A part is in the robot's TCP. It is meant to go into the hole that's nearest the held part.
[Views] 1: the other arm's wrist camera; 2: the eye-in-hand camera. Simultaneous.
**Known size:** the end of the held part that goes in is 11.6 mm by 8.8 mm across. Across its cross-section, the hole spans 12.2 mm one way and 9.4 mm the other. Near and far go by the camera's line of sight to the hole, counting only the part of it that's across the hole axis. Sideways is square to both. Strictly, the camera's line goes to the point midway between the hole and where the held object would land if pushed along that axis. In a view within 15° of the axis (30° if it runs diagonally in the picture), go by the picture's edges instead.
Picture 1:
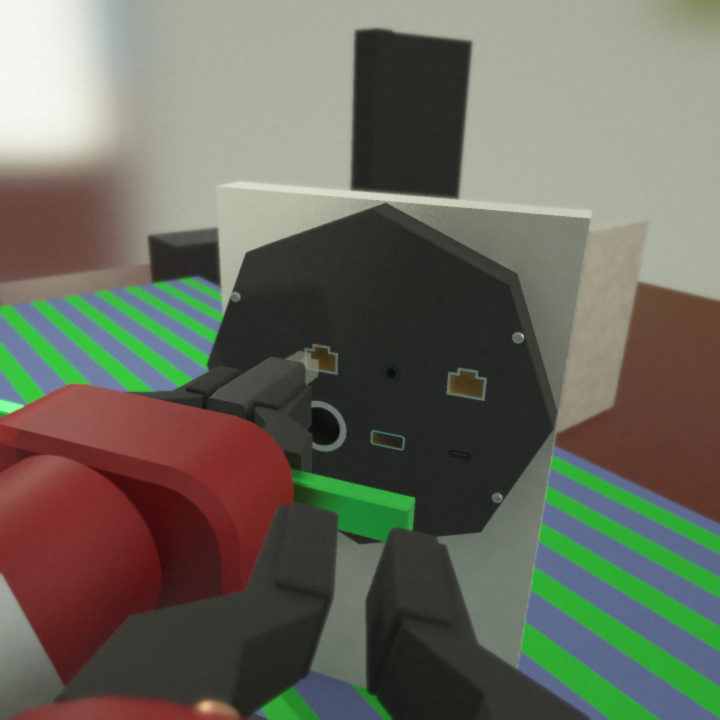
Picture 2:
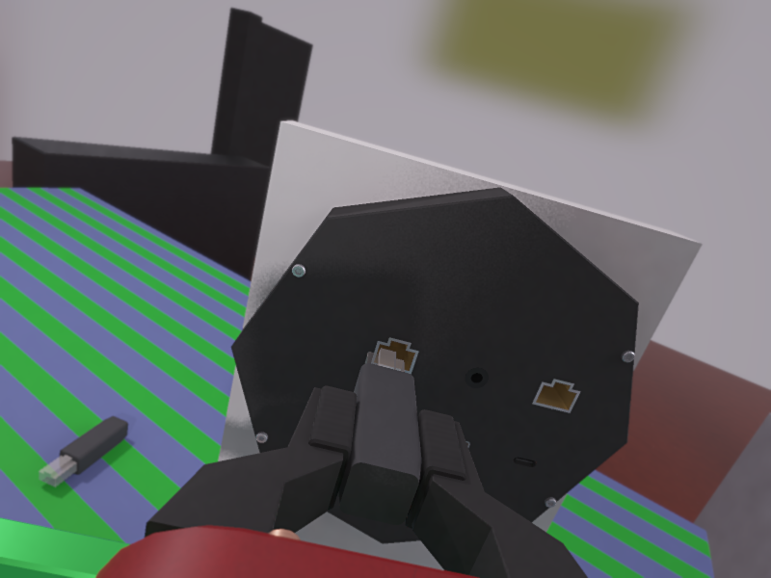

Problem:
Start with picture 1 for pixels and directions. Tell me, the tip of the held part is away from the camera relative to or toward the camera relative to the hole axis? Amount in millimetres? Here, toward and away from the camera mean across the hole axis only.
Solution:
Away, 2.5 mm

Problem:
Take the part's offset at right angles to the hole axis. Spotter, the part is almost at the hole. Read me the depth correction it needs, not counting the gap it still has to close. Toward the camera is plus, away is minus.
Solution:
+2.5 mm
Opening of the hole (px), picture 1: (321, 361)
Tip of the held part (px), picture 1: (304, 365)
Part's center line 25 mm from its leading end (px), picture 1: (273, 387)
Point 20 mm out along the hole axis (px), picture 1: (299, 380)
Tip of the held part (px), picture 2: (383, 364)
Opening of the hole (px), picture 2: (394, 357)
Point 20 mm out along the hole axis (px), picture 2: (395, 391)
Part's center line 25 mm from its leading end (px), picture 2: (381, 409)
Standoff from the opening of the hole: 6.7 mm
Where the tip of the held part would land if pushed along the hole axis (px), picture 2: (383, 354)
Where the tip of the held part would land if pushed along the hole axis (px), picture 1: (312, 359)
